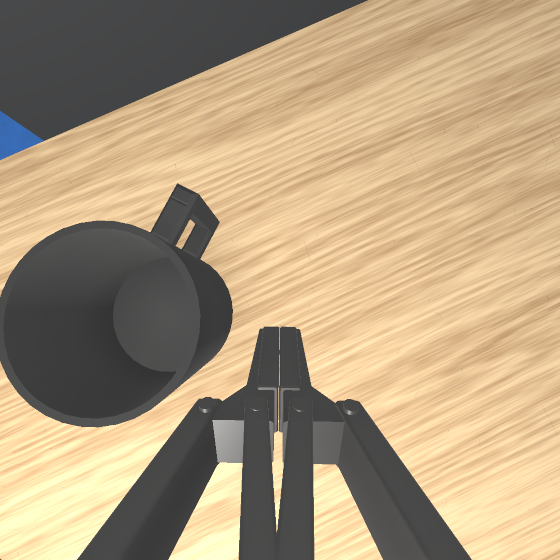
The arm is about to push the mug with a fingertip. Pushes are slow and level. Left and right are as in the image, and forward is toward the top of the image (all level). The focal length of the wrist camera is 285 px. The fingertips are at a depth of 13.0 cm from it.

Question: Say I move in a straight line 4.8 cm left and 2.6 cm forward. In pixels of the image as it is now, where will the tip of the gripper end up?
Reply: [176, 289]

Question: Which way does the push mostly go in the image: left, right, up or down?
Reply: left

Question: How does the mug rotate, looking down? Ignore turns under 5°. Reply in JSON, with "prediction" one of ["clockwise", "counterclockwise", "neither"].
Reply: {"prediction": "counterclockwise"}
